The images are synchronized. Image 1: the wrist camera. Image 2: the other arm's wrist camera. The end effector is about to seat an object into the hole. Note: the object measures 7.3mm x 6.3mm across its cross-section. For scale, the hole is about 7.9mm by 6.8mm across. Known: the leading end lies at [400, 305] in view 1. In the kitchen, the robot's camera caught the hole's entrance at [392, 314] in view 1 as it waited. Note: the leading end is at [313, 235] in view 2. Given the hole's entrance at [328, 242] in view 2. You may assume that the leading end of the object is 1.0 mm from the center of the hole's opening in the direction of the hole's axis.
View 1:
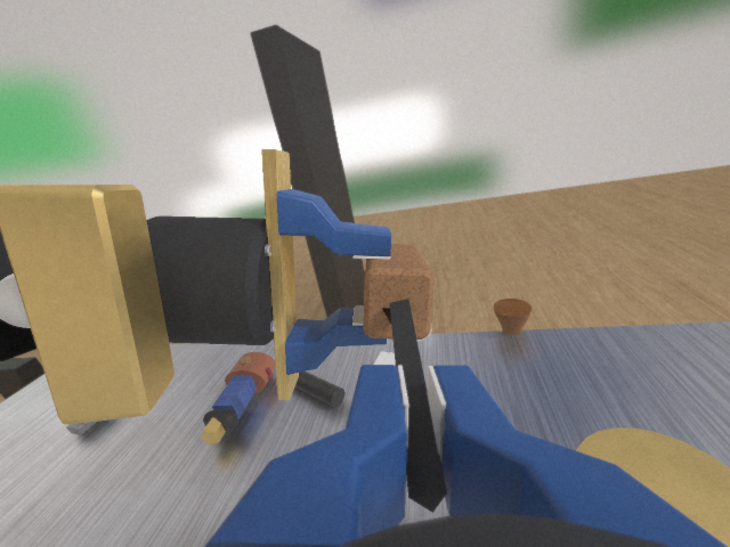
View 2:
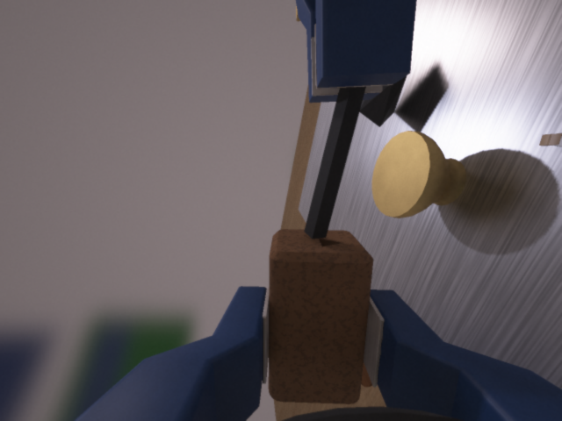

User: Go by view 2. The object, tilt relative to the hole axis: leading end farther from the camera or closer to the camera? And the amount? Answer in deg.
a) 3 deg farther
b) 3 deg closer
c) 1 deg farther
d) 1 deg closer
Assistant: b
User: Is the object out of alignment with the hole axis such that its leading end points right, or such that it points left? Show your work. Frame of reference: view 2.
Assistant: Leading end at [313, 235]
30 mm back along its center line: [338, 139]
If it were straight, that would be at [318, 137]
The difference has a component of 20.4 px right
At about 3.49 px/mm, that's 20.4 / 3.49 = 5.8 mm
Its back end leans asin(5.8 / 30) = 11° that way, so its leading end points left
=> left
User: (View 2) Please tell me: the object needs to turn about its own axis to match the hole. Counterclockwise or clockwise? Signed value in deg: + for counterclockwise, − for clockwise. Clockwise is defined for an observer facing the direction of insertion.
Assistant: -15
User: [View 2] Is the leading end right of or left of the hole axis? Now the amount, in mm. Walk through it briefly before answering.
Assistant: Leading end at [313, 235], hole at [328, 242]
Gap along the axis ≈ 1.0 mm
Pushed straight in, it lands at [313, 238]
Its miss has a component of 14.5 px left
Scale that way ≈ 3.26 px/mm
Offset = 14.5 / 3.26 = 4.4 mm
=> left, 4.4 mm
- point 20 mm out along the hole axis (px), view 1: [395, 339]
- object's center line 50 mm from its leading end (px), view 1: [418, 425]
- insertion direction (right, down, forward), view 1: [0.03, -0.29, 0.96]
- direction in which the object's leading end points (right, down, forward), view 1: [0.01, -0.47, 0.88]
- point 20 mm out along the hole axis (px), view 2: [331, 176]
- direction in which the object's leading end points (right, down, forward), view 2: [-0.22, 0.96, 0.19]
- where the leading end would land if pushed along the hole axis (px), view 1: [399, 304]
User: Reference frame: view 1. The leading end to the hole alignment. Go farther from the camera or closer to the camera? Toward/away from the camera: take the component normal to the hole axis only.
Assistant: farther
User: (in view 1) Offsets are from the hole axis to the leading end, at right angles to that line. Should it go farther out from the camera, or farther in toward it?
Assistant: Farther out from the camera, 3.4 mm.
